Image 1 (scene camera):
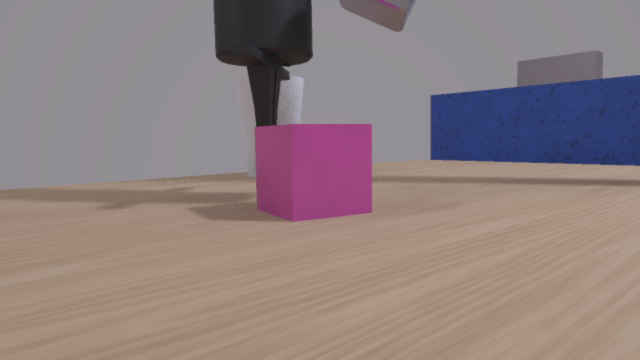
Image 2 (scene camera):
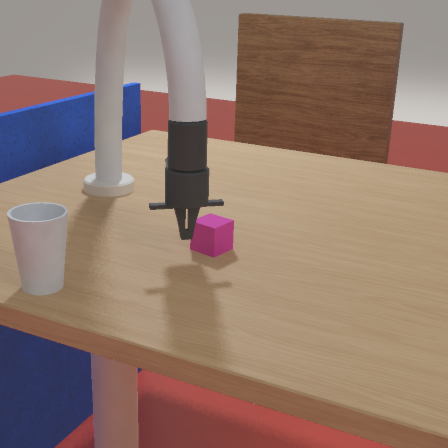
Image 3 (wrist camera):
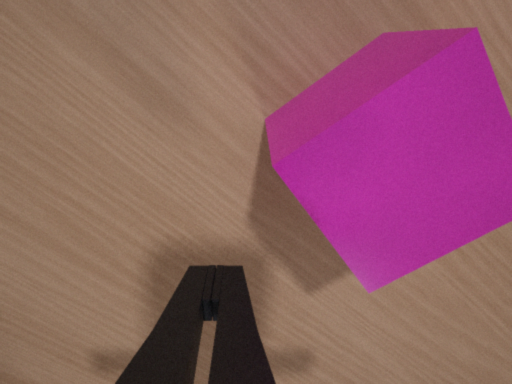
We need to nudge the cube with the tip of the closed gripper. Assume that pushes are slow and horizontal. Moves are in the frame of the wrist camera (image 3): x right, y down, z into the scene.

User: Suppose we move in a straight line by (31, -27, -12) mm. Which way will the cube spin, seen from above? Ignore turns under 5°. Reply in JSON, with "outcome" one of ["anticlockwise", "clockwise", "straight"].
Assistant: {"outcome": "clockwise"}

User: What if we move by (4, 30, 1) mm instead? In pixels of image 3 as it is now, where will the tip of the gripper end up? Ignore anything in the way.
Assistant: (230, 376)

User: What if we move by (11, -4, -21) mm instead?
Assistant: (255, 280)

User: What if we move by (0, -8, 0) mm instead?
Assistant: (216, 247)
